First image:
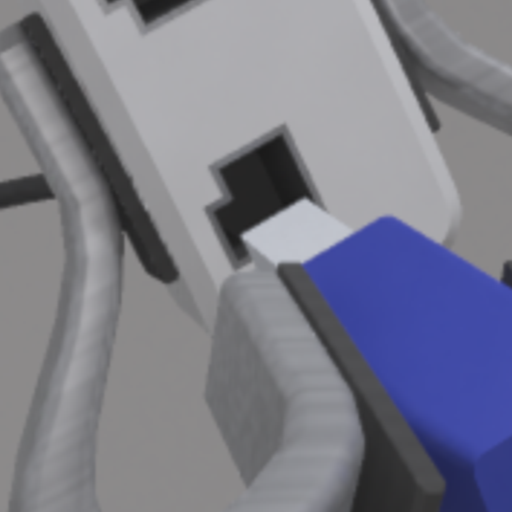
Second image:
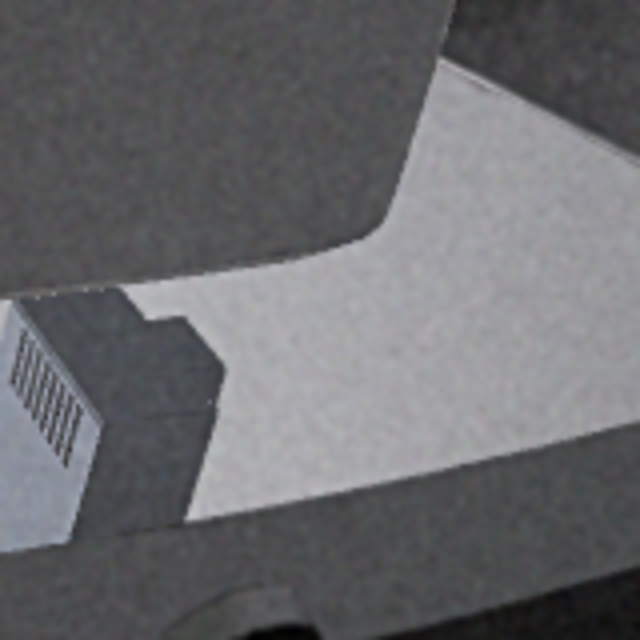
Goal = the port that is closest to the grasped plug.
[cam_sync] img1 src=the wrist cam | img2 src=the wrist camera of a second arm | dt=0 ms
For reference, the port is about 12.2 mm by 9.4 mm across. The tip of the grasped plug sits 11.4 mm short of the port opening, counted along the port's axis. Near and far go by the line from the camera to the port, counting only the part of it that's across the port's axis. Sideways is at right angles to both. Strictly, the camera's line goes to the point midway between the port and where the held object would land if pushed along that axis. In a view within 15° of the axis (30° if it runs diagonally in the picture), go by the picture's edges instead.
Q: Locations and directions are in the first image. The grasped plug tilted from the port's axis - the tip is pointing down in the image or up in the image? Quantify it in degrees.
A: Up, 3°
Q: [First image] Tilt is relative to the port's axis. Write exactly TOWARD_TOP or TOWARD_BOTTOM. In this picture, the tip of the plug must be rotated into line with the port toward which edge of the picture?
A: TOWARD_BOTTOM
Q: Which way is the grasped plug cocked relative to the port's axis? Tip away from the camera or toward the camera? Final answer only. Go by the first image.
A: Toward
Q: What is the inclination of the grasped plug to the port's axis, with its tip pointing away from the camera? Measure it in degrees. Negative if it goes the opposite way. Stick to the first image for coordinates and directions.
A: -4
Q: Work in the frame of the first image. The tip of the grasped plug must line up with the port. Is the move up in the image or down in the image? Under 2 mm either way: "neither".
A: Up
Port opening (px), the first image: [277, 206]
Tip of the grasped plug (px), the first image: [298, 272]
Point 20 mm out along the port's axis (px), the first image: [345, 244]
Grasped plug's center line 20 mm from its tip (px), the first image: [381, 340]
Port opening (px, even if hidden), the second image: [92, 131]
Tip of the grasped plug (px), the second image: [113, 351]
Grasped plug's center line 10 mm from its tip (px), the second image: [68, 510]
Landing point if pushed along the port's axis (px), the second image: [172, 157]
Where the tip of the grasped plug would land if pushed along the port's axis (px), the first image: [262, 248]
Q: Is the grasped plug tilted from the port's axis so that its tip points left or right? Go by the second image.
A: Left
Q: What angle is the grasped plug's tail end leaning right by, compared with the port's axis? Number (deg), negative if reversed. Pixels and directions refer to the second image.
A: 3
